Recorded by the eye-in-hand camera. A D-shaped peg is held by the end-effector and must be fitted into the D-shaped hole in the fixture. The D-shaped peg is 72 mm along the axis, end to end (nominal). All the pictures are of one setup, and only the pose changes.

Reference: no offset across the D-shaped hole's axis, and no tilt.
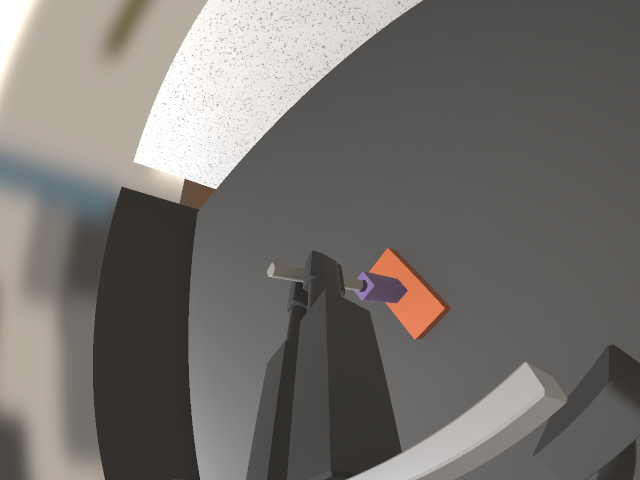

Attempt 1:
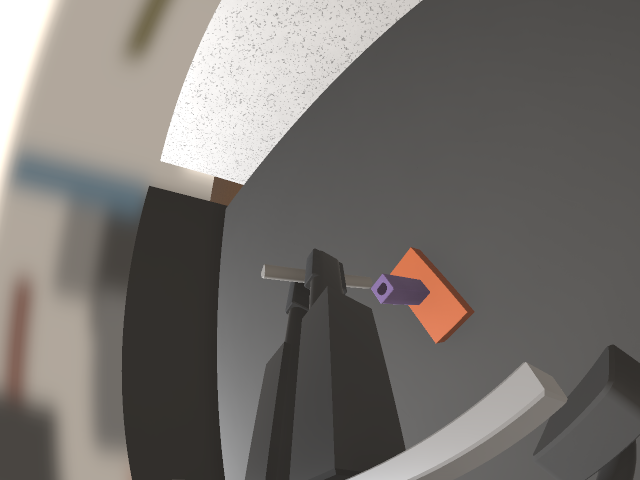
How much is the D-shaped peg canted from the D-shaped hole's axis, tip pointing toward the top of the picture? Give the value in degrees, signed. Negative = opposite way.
2

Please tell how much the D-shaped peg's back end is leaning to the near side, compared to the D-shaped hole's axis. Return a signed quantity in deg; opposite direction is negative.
-8
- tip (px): [368, 282]
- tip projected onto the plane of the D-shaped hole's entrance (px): [378, 284]
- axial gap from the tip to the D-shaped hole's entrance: 10 mm

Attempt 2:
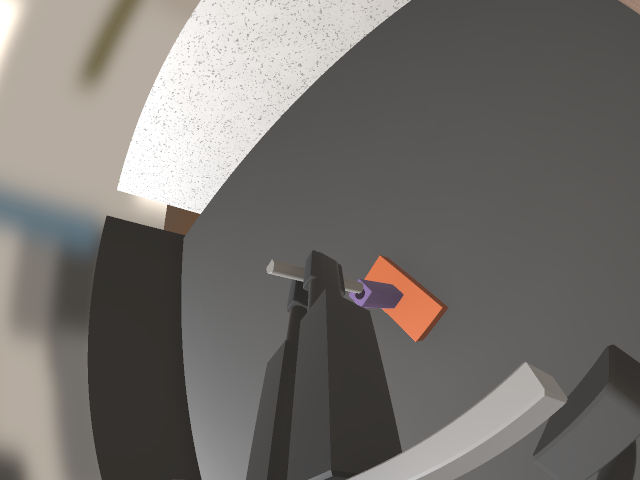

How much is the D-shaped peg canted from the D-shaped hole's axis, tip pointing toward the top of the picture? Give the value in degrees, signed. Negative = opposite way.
-3

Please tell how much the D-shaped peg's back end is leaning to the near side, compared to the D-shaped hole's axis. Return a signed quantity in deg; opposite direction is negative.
-3
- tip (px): [359, 287]
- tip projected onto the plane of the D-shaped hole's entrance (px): [363, 288]
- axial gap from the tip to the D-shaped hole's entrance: 5 mm

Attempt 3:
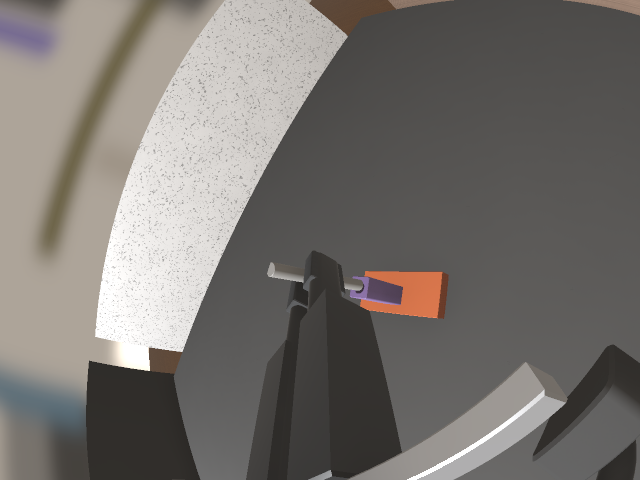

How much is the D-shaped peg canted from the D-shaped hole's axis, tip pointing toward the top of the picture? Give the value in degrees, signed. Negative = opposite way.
3

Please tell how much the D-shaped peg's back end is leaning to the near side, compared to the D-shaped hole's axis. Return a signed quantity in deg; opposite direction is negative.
1
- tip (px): [359, 285]
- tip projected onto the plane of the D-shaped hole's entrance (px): [360, 285]
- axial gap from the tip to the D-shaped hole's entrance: 2 mm
